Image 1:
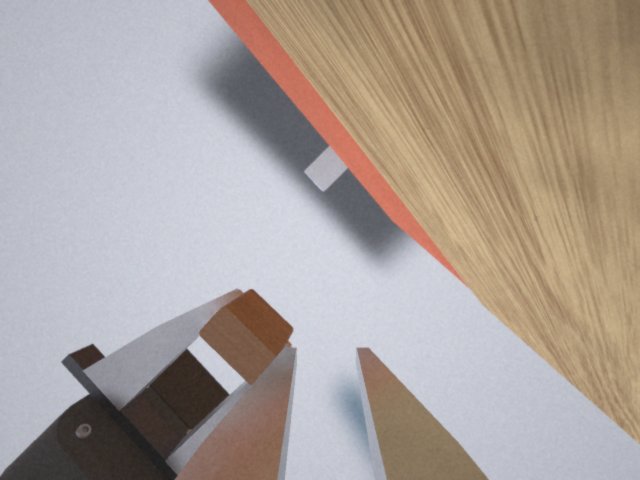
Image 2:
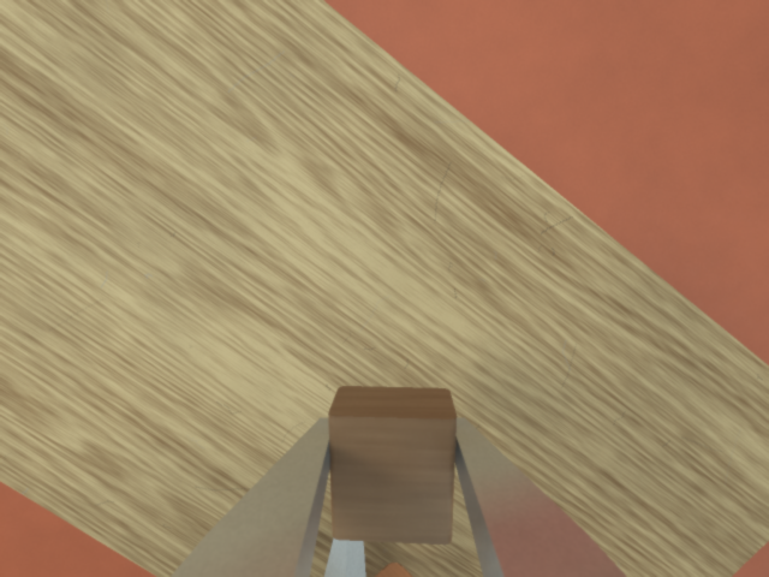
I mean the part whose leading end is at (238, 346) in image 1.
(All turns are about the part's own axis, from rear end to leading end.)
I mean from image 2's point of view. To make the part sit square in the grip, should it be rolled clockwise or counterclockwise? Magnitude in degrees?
Counterclockwise, 3 degrees

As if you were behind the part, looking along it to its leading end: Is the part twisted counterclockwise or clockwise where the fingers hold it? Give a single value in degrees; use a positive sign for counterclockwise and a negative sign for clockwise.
-3

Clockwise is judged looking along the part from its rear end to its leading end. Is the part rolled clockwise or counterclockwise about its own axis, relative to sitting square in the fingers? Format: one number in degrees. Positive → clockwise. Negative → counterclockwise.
+3

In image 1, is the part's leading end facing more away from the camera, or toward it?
Toward

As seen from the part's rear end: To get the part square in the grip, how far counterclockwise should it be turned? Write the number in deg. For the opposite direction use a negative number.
+3
